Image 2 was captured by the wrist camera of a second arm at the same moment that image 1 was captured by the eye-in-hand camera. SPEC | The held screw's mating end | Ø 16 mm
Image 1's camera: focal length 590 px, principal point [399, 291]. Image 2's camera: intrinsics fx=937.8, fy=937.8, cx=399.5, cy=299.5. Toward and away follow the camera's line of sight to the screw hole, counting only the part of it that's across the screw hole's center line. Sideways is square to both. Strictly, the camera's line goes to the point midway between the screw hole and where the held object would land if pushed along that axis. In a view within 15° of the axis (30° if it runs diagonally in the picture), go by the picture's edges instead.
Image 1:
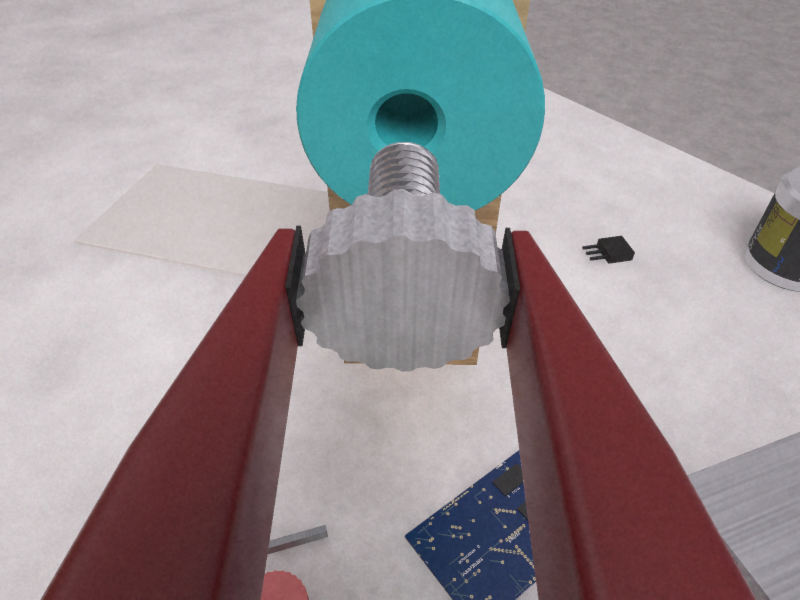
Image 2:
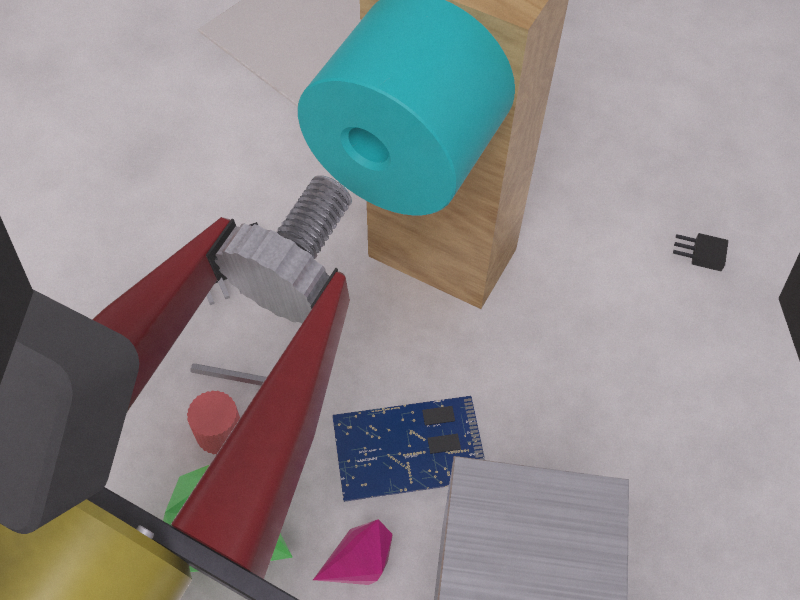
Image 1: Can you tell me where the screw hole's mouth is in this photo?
[406, 127]

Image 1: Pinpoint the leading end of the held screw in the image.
[404, 169]

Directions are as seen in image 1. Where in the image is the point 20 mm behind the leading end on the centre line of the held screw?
[403, 229]

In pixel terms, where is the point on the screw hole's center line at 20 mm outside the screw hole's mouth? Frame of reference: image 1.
[406, 169]

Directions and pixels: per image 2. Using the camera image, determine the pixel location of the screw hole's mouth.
[365, 149]

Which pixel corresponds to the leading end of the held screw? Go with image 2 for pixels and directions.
[332, 189]

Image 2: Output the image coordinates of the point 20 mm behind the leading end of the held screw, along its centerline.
[302, 235]

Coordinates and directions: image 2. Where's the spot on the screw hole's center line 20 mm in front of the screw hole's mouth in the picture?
[335, 189]

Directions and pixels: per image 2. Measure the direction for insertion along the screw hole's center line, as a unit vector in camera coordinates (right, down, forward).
[0.48, -0.75, 0.45]

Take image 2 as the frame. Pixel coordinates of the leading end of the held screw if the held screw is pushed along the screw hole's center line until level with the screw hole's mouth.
[364, 147]

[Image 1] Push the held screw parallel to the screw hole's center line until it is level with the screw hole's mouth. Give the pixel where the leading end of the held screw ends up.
[404, 124]

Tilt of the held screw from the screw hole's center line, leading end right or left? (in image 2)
left

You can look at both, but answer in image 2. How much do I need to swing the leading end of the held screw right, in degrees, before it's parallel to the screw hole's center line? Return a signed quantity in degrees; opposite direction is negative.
2

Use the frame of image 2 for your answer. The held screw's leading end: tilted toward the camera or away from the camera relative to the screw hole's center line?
toward

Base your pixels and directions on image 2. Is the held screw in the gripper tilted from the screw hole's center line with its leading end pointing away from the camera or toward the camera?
toward
